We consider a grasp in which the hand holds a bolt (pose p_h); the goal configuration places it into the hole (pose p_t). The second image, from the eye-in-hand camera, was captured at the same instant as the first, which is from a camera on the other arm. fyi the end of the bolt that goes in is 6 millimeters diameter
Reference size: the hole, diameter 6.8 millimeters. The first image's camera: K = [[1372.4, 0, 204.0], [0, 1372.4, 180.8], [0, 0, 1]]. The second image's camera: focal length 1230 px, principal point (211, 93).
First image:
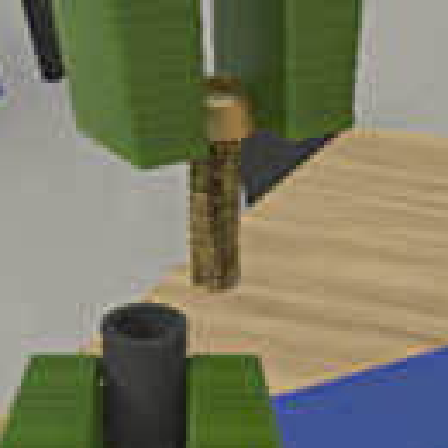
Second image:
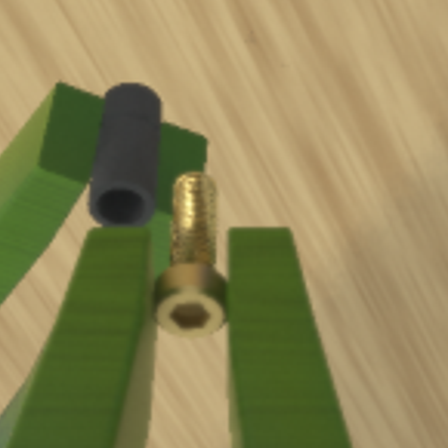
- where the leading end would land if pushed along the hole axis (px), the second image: (196, 184)
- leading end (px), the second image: (196, 187)
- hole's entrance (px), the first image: (144, 323)
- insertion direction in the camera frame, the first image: [0.00, 0.92, 0.40]
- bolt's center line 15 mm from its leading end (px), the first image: (214, 159)
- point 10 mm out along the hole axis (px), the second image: (115, 257)
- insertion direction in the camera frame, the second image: [0.01, -0.60, 0.80]
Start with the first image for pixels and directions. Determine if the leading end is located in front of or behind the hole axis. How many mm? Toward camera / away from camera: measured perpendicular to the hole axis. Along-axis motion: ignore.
behind, 8.2 mm
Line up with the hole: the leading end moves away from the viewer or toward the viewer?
toward
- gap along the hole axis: 0.6 mm
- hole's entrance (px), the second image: (121, 206)
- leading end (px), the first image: (214, 281)
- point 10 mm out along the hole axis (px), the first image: (142, 239)
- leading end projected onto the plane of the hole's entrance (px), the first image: (214, 286)
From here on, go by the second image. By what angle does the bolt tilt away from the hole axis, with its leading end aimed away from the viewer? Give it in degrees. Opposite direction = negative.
0
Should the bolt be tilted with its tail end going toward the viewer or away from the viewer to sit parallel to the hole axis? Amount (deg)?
0°
